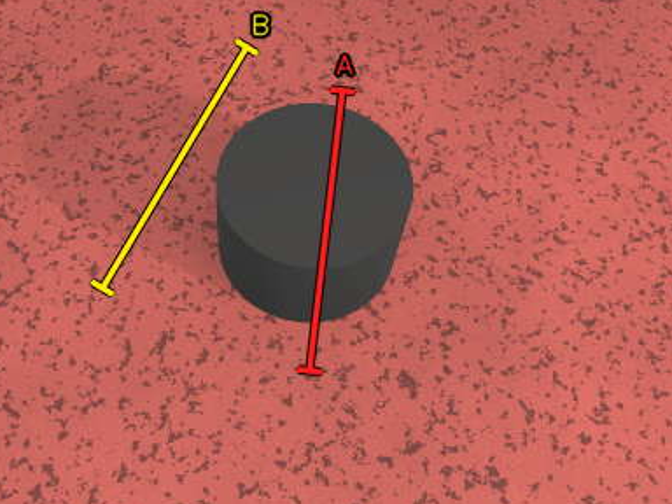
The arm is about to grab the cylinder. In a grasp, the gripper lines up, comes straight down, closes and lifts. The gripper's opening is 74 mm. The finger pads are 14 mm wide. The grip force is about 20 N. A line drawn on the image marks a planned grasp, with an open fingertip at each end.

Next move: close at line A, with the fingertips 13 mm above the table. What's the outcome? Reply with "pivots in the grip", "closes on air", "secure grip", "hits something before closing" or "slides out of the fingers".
secure grip
